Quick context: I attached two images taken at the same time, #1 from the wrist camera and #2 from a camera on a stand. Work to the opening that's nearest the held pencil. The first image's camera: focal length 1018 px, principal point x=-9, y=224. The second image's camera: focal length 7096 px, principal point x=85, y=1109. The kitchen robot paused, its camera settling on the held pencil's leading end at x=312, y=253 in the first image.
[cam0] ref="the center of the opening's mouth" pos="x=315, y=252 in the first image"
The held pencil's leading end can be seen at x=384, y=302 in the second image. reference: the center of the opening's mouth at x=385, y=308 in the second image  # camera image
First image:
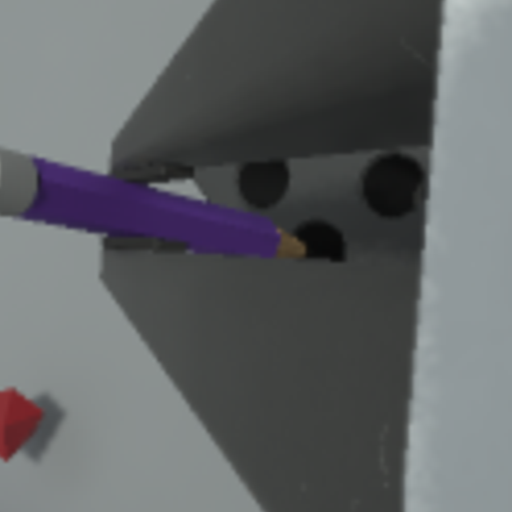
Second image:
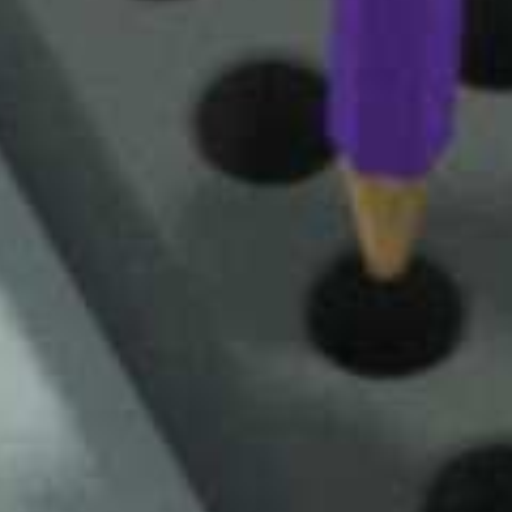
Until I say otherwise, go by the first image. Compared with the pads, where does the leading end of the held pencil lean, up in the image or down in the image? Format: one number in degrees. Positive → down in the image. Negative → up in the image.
2.9
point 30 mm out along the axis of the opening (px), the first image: x=232, y=242
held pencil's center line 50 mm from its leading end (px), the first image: x=164, y=219
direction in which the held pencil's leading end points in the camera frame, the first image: [0.71, 0.13, 0.69]
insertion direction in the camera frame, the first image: [0.72, 0.08, 0.69]
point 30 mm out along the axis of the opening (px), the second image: x=388, y=70
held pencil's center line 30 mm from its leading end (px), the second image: x=394, y=47
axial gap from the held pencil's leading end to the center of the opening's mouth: 1.0 mm
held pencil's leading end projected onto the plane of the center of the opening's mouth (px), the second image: x=384, y=310
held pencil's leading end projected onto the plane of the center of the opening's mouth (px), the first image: x=315, y=253
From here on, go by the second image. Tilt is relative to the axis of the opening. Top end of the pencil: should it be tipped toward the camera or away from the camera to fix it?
toward
